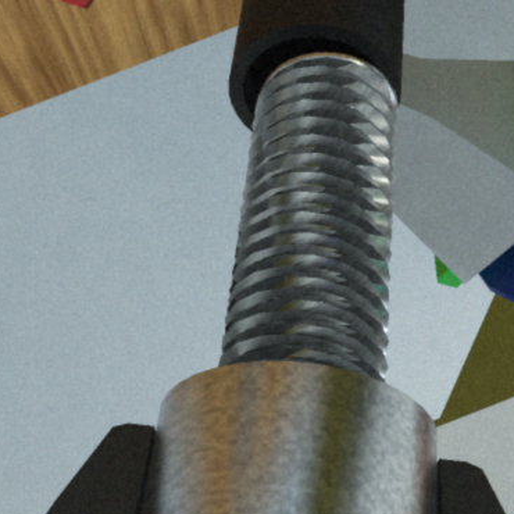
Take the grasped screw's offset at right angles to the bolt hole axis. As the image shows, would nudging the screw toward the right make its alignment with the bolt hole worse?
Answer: Yes
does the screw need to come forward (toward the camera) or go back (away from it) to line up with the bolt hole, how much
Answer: back, 3 mm
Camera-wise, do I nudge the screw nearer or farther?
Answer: farther
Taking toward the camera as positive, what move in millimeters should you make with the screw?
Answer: -3 mm
